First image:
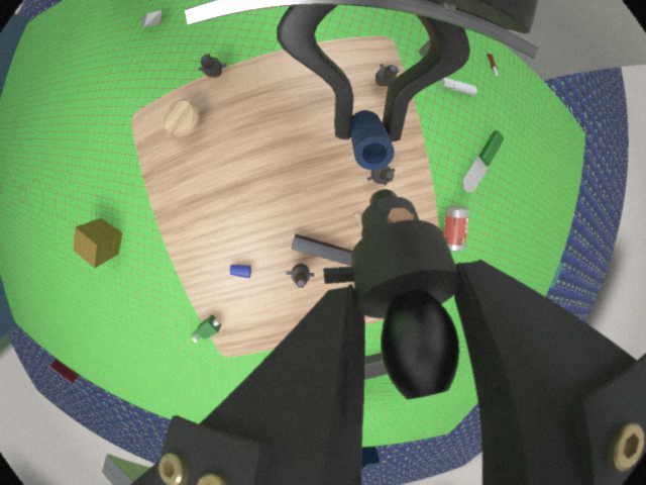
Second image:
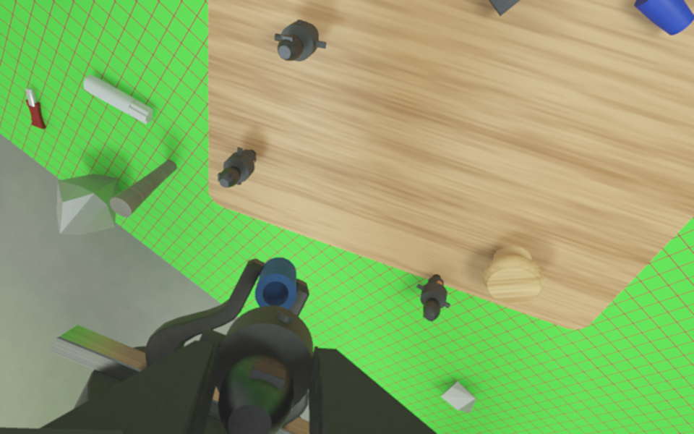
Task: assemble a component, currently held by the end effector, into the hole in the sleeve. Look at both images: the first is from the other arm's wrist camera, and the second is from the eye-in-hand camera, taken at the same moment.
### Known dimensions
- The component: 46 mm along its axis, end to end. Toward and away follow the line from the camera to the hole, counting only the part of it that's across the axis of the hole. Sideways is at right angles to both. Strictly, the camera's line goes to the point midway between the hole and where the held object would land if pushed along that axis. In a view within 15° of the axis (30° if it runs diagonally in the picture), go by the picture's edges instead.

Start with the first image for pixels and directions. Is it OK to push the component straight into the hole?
Not yet. Tilt the component's rear end 2 deg to the left, pivoting on its tip. Shift the component 1 mm to the right. Then guide it straight in.
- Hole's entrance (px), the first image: (374, 153)
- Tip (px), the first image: (383, 199)
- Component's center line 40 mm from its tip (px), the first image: (422, 360)
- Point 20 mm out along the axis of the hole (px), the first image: (386, 192)
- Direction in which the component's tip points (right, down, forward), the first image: [-0.04, -0.78, 0.62]
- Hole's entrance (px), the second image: (275, 293)
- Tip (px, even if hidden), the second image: (275, 321)
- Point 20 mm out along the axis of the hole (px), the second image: (271, 316)
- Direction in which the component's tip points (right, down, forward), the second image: [-0.07, -0.13, 0.99]
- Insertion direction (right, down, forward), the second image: [-0.11, -0.14, 0.98]
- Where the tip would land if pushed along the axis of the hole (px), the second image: (279, 294)
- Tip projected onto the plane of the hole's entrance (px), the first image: (370, 154)
